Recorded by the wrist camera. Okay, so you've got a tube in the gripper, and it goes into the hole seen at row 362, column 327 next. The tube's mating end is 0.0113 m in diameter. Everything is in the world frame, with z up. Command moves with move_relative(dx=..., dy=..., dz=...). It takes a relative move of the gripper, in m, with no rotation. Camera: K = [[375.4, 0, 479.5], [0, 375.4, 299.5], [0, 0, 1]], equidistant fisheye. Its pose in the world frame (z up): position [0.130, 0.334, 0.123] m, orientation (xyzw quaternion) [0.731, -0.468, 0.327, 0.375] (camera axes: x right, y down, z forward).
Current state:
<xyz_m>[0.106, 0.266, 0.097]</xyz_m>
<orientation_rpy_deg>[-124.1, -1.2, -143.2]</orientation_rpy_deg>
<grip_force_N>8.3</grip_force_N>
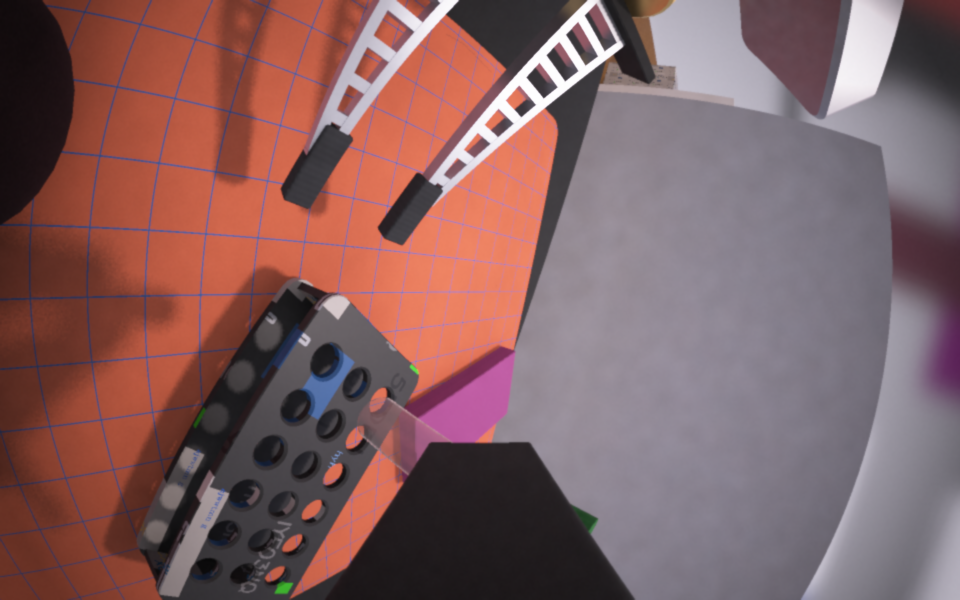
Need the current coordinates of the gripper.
[0.106, 0.266, 0.097]

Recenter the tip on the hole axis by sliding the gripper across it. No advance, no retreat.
move_relative(dx=0.001, dy=-0.015, dz=0.000)
